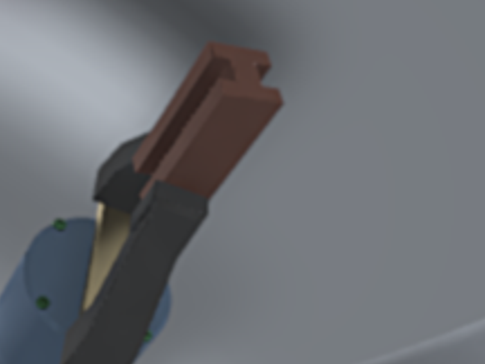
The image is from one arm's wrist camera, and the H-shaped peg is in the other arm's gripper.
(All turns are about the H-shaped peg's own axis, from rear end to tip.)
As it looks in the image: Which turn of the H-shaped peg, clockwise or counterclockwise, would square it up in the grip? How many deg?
clockwise, 18°

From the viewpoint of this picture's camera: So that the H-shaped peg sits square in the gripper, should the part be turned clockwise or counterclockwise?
clockwise

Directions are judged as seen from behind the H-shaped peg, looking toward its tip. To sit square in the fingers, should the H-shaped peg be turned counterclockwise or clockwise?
counterclockwise

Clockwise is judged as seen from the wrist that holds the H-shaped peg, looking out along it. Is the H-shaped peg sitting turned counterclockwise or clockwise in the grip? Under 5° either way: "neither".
clockwise
